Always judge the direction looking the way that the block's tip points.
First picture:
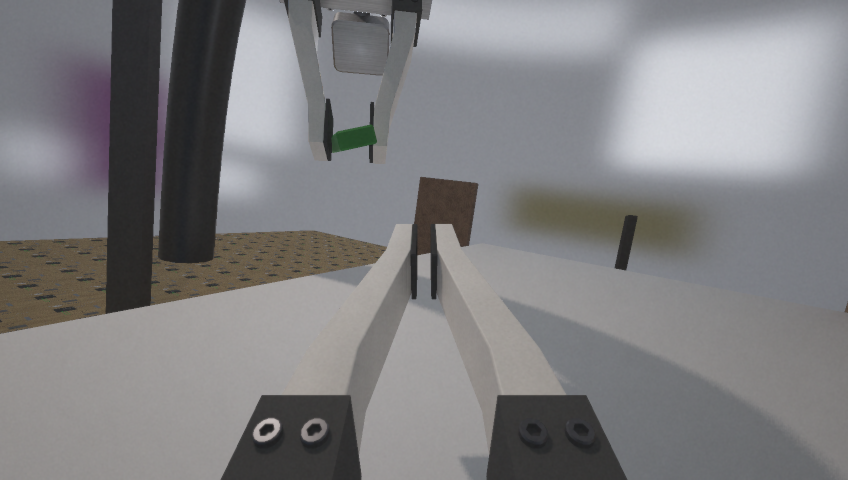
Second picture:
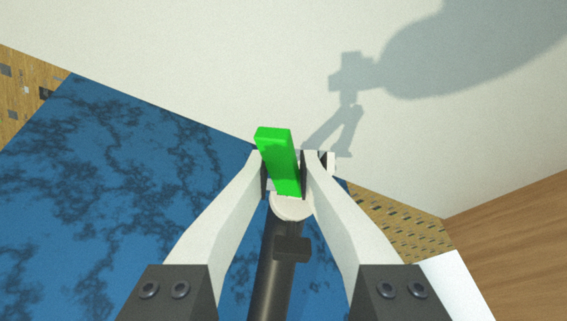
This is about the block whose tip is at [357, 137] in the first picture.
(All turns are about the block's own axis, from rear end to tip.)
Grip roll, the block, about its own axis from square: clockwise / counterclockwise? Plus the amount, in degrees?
clockwise, 16°

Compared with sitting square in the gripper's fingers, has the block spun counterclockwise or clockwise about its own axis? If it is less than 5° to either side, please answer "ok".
clockwise
